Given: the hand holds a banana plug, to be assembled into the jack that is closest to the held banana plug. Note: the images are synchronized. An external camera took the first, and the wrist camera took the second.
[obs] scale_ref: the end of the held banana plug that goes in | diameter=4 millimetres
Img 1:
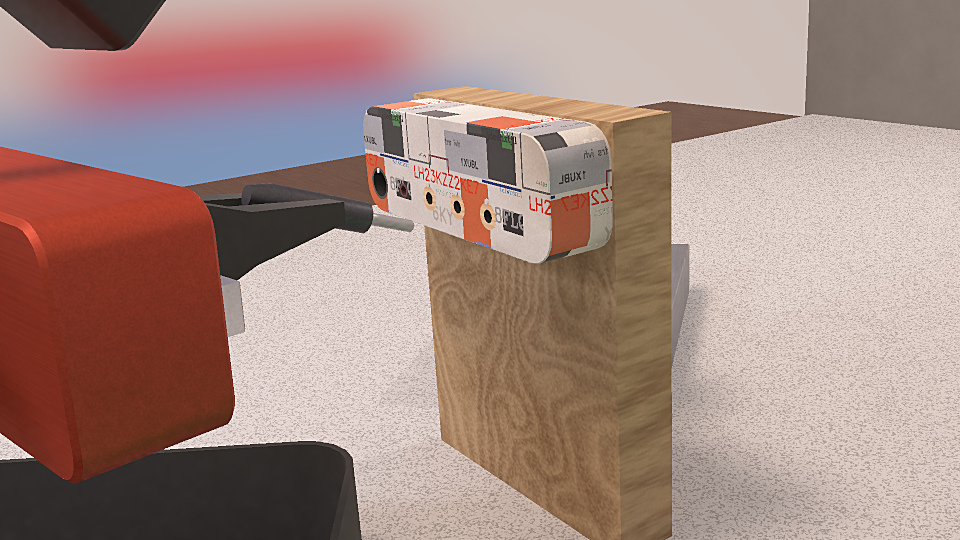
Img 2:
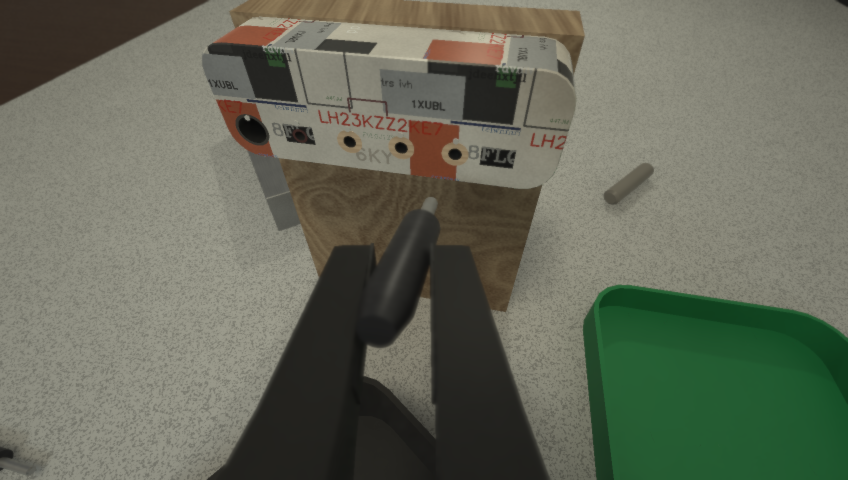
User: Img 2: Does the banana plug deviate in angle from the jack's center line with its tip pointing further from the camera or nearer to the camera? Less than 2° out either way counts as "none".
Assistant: Further
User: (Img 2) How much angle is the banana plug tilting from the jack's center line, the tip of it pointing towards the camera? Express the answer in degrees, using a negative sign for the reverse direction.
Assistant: -21
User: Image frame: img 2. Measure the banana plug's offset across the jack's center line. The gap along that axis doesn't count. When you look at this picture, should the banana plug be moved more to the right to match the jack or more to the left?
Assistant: right
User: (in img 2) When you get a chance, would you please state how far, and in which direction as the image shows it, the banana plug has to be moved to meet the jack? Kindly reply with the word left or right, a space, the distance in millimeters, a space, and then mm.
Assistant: right 3.0 mm
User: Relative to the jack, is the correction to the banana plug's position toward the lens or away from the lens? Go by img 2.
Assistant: Away from the lens
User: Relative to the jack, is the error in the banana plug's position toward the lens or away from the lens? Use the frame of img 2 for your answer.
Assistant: Toward the lens
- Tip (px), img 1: [411, 226]
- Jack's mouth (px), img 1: [487, 216]
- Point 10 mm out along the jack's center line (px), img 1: [463, 222]
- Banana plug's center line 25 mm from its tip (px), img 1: [345, 214]
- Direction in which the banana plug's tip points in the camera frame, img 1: [0.78, 0.13, 0.62]
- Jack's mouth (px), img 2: [455, 154]
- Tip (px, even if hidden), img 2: [431, 202]
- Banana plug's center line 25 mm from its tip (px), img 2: [415, 239]
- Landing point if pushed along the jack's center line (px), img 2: [447, 149]
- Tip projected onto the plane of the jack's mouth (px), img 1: [483, 210]
